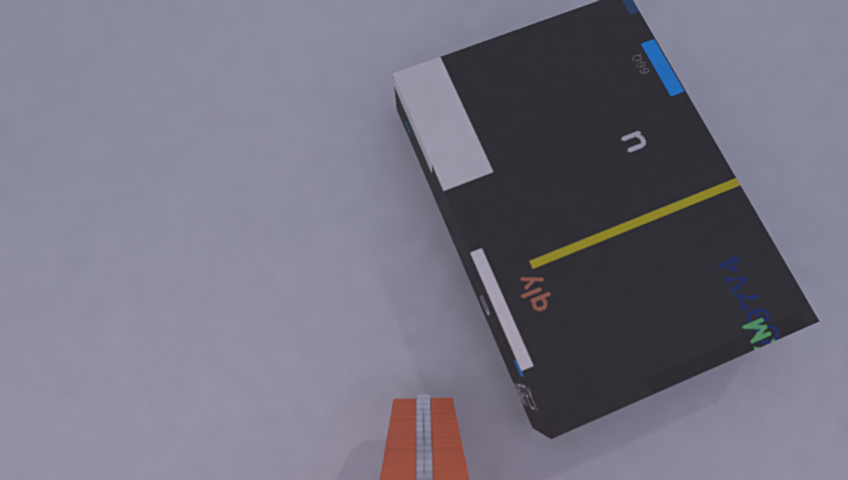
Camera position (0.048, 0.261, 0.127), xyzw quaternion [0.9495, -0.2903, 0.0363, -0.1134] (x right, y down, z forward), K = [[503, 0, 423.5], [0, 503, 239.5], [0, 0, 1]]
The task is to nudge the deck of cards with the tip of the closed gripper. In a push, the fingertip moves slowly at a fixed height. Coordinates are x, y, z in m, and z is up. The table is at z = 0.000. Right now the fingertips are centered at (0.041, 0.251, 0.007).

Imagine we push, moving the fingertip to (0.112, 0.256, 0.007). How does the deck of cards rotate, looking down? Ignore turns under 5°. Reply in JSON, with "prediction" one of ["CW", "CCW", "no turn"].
{"prediction": "CCW"}

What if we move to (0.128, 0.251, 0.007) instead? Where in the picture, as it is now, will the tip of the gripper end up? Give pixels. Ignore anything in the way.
(712, 213)
